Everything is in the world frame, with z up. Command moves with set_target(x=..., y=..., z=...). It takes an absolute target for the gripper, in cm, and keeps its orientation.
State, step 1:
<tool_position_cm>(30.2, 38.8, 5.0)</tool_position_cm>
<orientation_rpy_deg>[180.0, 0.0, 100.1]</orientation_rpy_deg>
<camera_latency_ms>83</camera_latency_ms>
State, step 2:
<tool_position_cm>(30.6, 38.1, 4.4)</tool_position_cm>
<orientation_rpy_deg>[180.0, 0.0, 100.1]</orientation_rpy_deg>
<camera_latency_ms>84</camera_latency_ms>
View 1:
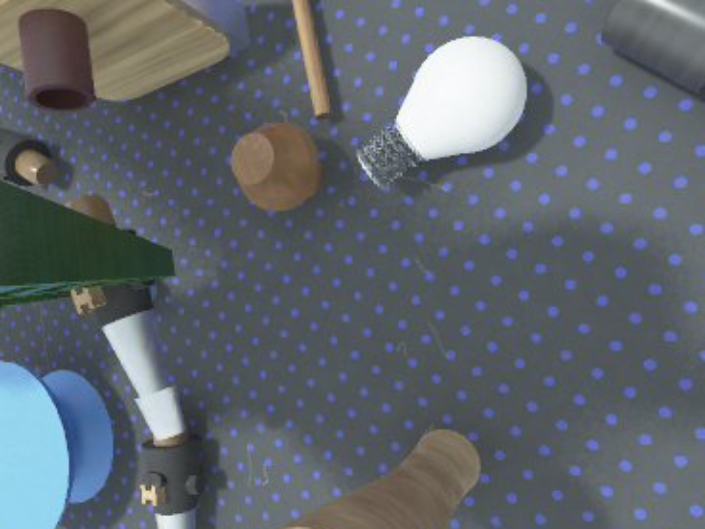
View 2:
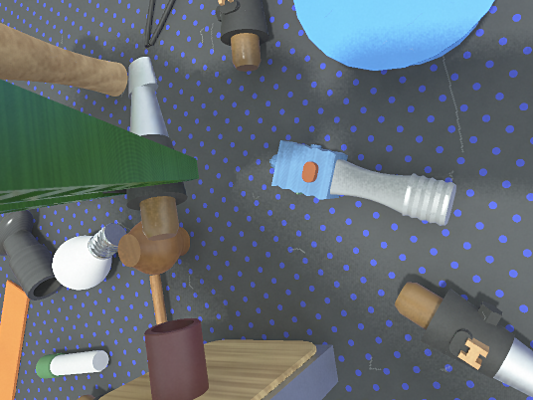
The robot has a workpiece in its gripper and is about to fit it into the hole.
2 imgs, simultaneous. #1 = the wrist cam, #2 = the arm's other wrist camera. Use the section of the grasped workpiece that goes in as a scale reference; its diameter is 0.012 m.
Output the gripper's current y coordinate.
38.1

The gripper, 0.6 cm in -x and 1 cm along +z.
set_target(x=30.0, y=38.1, z=5.4)

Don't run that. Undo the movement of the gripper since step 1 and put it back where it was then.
set_target(x=30.2, y=38.8, z=5.0)

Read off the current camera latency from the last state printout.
84 ms
